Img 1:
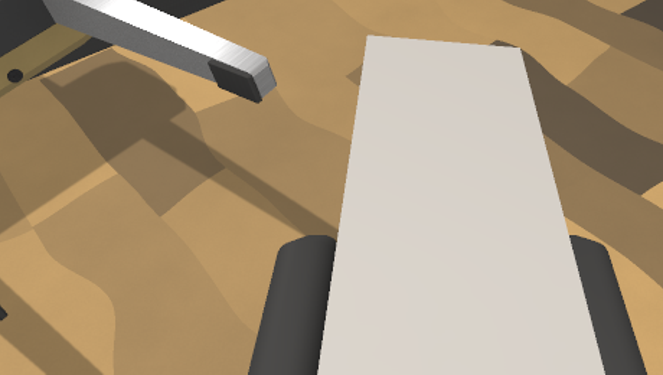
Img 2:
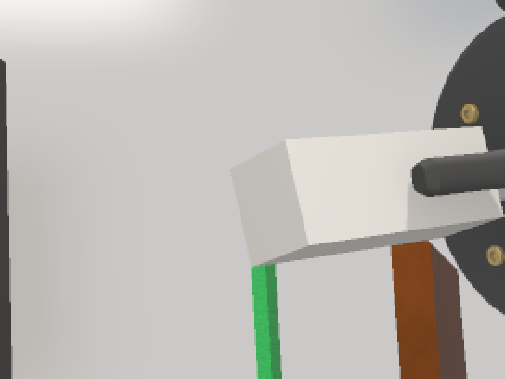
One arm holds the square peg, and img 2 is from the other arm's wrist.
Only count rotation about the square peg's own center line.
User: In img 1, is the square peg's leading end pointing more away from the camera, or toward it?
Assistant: Away
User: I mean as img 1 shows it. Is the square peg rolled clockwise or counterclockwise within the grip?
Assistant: Clockwise
